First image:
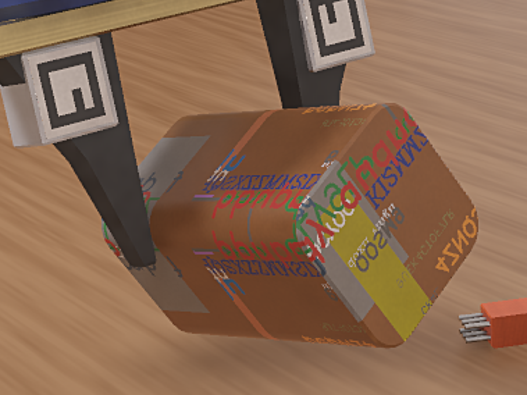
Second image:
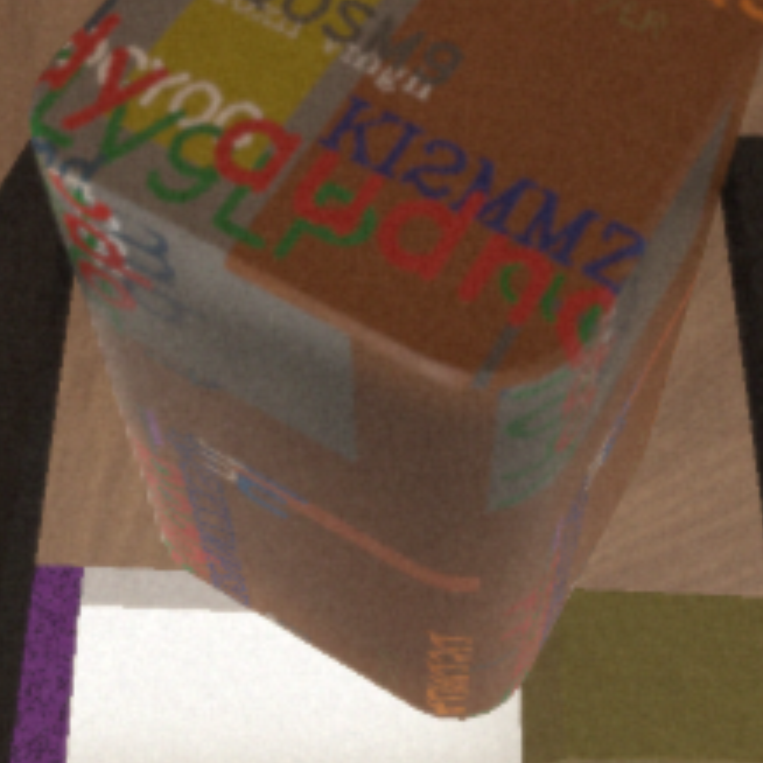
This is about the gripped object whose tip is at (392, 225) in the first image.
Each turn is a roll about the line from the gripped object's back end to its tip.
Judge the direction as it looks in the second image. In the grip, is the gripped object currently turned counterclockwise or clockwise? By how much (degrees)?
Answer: 31° clockwise
